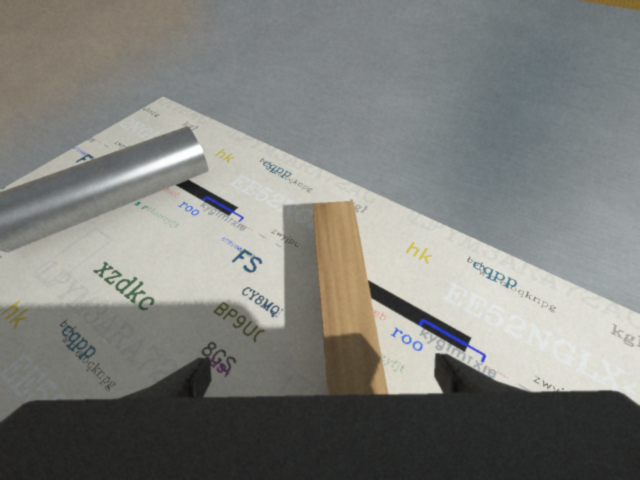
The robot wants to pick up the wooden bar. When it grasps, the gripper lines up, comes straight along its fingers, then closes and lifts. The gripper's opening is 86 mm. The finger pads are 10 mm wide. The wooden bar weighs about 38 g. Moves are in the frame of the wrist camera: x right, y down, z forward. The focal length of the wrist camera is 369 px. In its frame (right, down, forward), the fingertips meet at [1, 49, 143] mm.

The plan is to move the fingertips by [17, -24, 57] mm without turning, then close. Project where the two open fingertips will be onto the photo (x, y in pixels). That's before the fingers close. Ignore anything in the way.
[273, 287] and [433, 284]

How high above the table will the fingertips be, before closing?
13 mm

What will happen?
It's held firmly, and lifts cleanly.
